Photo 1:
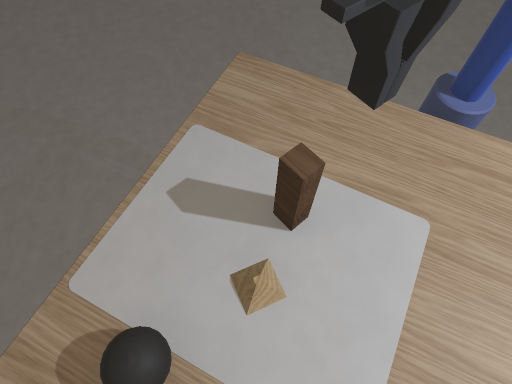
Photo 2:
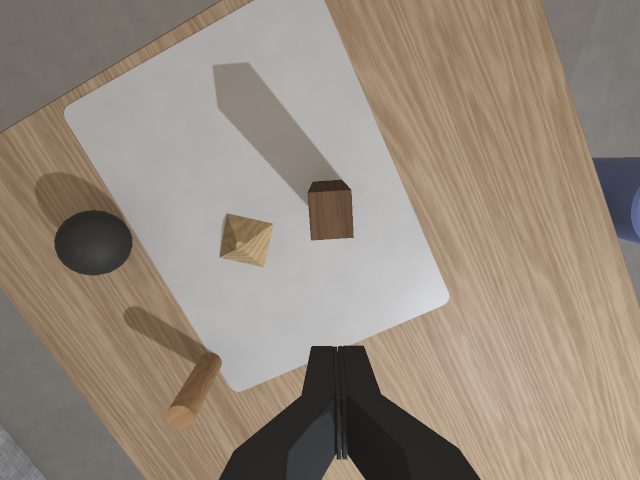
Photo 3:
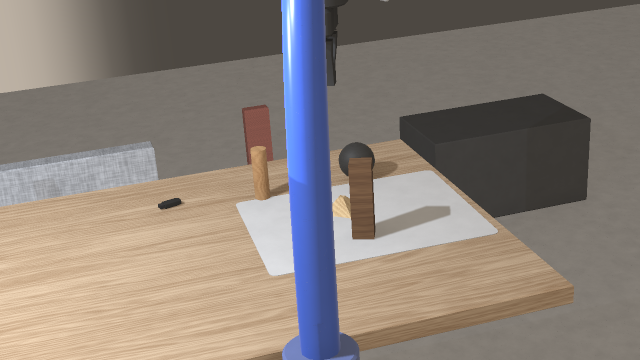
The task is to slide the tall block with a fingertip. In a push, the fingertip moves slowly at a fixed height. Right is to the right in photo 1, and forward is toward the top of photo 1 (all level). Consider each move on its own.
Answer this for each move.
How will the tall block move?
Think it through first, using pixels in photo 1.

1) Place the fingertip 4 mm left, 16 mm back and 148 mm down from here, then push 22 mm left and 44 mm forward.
Center of mass: (295, 191)
Path: (323, 219) to (297, 181)
The push is 89 mm up, and the edge of the base is 19 mm past the center of mass.
Tipping takes table friction over about 0.2, and most tables have more.
Answer: It starts to tip over.

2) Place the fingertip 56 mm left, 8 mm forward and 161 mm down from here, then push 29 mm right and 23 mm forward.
Center of mass: (295, 191)
Path: (268, 204) to (295, 185)
The push is 76 mm up, and the edge of the base is 15 mm past the center of mass.
Tipping takes table friction over about 0.2, and most tables have more.
Answer: It starts to tip over.
